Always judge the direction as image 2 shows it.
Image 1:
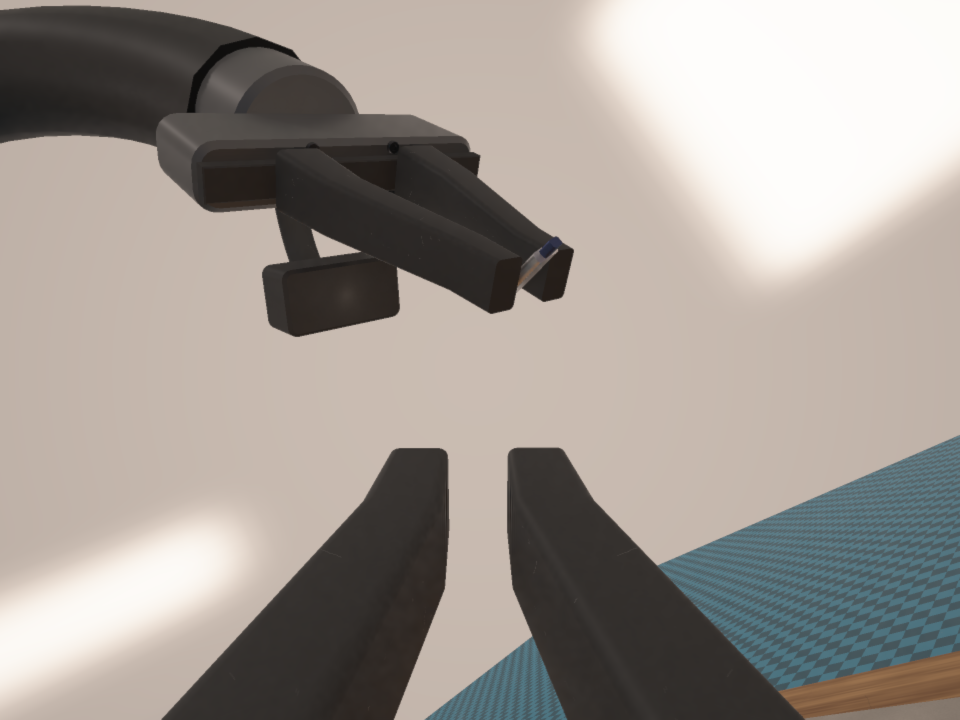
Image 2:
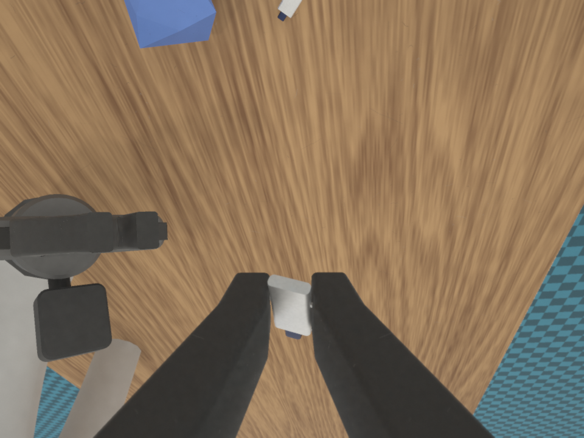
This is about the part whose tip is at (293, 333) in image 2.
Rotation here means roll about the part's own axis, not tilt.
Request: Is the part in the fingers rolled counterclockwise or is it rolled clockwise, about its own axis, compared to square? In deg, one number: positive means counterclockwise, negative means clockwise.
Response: -18
